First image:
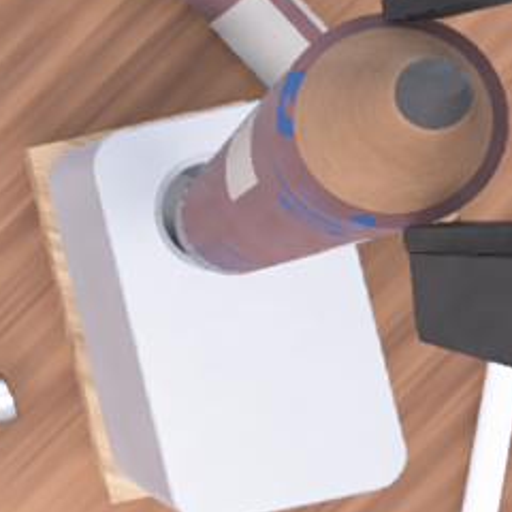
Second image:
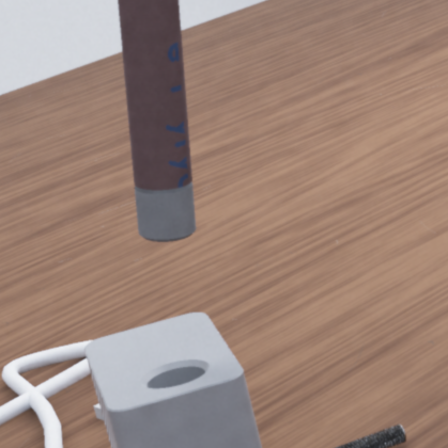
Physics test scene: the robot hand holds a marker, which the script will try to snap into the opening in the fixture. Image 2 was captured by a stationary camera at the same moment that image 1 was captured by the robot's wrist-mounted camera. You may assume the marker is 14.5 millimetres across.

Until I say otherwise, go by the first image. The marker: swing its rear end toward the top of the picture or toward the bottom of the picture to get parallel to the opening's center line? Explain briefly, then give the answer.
Leading end at [231, 220]
50 mm back along its center line: [273, 193]
If it were straight, that would be at [355, 210]
The difference has a component of 16.6 px toward the top of the picture
At about 9.56 px/mm, that's 16.6 / 9.56 = 1.7 mm
Its rear end leans asin(1.7 / 50) = 2° that way, so its leading end points toward the bottom of the picture
=> Down

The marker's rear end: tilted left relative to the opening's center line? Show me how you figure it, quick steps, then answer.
Leading end at [231, 220]
50 mm back along its center line: [273, 193]
If it were straight, that would be at [355, 210]
The difference has a component of 78.7 px left
At about 9.75 px/mm, that's 78.7 / 9.75 = 8.1 mm
Its rear end leans asin(8.1 / 50) = 9° that way, so its leading end points right
=> Yes

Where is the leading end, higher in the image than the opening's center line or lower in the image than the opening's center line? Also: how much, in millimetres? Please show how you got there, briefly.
Leading end at [231, 220], opening at [214, 211]
Gap along the axis ≈ 36.4 mm
Pushed straight in, it lands at [170, 226]
Its miss has a component of 14.8 px toward the bottom of the picture
Scale that way ≈ 6.51 px/mm
Offset = 14.8 / 6.51 = 2.3 mm
=> 2.3 mm lower

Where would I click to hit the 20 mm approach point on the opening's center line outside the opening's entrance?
[249, 207]

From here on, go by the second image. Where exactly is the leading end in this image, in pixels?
[167, 234]

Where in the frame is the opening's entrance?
[174, 373]

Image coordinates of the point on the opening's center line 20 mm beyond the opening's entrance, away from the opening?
[156, 302]

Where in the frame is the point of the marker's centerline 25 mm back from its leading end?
[159, 137]

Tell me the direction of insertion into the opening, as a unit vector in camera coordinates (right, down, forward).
[0.20, 0.91, 0.36]

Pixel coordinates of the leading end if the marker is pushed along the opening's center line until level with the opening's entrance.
[200, 365]
